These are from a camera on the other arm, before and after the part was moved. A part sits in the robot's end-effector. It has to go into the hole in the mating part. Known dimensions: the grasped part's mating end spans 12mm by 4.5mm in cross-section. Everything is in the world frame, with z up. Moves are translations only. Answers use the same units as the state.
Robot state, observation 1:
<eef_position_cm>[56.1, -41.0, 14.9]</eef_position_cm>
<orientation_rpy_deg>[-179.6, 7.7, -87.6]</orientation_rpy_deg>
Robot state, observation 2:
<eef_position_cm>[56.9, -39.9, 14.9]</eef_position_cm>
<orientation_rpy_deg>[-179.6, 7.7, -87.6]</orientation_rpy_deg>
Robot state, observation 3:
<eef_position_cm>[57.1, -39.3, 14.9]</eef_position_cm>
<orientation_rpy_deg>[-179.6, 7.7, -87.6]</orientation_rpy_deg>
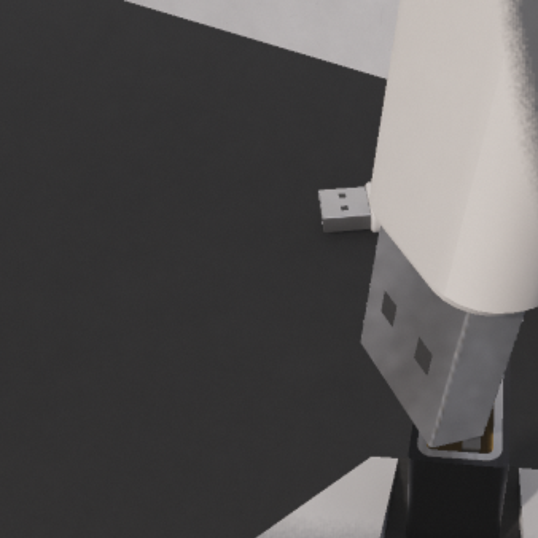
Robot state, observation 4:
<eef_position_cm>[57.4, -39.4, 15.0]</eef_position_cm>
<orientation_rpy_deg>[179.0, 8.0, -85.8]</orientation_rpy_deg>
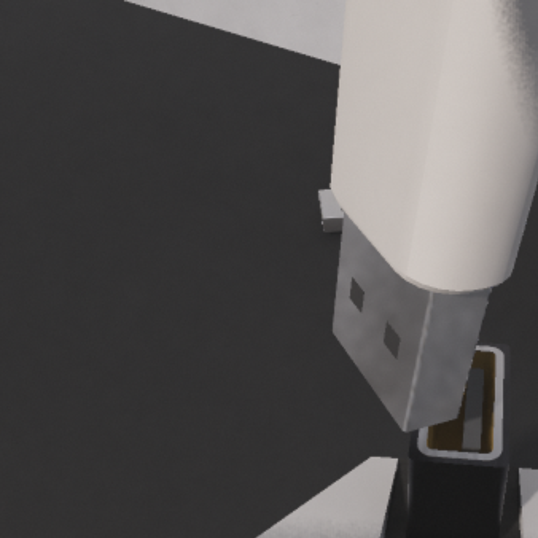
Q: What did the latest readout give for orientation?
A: [179.0, 8.0, -85.8]
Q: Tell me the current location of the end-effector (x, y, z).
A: [57.4, -39.4, 15.0]
